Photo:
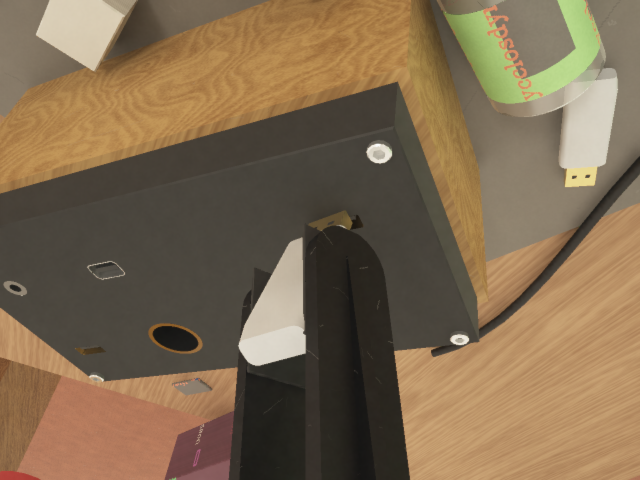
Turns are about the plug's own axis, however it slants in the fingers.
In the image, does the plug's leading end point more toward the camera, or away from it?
away
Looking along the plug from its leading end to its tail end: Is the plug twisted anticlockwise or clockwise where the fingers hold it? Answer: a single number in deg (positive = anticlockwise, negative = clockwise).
21
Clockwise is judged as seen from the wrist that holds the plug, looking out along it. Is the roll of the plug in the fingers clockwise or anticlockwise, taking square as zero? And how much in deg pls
21° clockwise
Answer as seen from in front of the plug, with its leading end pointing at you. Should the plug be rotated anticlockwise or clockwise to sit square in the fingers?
clockwise
